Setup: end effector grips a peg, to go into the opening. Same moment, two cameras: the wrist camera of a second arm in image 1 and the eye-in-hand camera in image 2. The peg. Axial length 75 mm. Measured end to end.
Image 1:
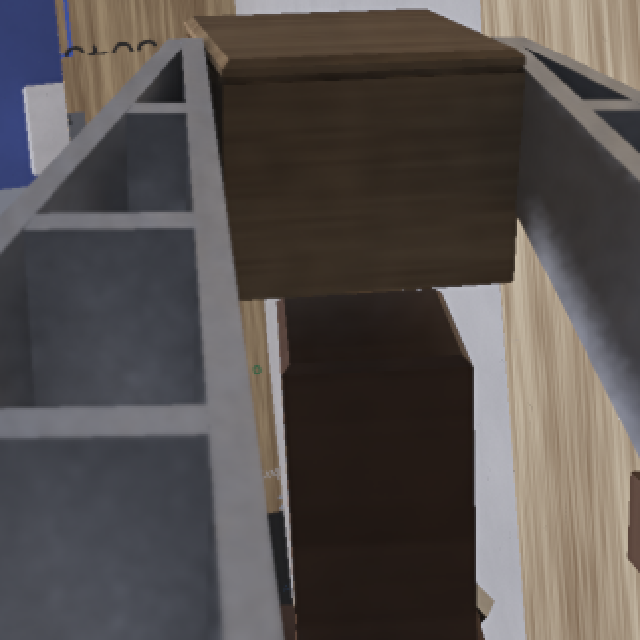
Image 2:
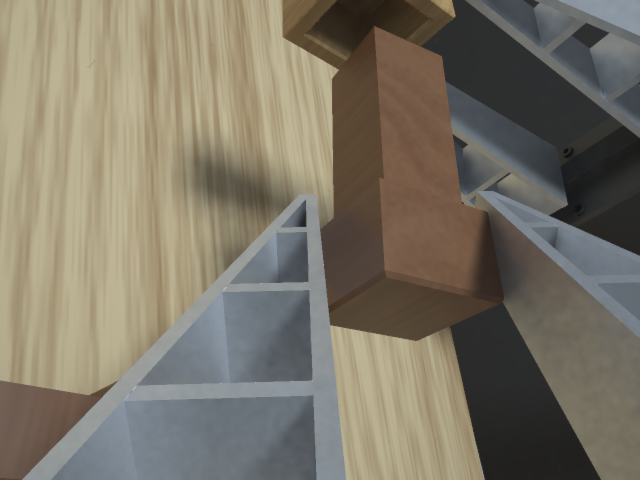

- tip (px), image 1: (367, 323)
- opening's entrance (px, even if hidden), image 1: (336, 244)
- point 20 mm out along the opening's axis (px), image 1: (334, 383)
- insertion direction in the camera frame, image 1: [-0.01, -0.97, -0.25]
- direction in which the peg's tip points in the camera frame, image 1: [-0.07, -0.96, -0.25]
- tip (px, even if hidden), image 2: (385, 65)
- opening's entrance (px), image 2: (367, 27)
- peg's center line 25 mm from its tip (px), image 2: (390, 135)
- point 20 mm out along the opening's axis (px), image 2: (373, 78)
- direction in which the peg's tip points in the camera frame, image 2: [0.00, -0.88, 0.48]
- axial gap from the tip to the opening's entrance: 8.0 mm
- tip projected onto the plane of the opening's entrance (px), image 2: (382, 45)
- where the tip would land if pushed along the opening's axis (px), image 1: (368, 264)
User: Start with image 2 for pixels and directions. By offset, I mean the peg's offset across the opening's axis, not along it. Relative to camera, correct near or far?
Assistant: Near
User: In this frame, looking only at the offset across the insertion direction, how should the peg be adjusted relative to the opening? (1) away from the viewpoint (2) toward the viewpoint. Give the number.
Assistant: 2
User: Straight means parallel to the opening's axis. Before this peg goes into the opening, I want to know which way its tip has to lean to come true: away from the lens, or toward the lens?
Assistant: Away from the lens
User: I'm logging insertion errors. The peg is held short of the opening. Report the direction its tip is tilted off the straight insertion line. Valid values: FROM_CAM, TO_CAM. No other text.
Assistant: TO_CAM
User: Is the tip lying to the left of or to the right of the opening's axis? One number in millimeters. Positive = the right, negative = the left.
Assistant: 3.6
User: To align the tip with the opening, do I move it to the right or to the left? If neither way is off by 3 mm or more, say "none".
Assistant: left
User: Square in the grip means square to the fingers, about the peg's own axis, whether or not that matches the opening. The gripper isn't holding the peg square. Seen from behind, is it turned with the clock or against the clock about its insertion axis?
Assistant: It's turned with the clock.
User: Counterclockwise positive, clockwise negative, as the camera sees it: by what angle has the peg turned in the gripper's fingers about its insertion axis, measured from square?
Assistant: -28°
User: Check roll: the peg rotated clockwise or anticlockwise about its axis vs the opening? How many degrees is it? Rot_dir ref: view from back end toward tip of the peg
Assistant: 9° anticlockwise
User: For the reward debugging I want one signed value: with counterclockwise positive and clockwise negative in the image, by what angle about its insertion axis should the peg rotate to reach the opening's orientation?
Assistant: -9°
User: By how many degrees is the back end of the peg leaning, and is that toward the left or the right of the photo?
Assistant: 2°, toward the left.
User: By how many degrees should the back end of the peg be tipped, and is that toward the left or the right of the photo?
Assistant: 2°, toward the right.
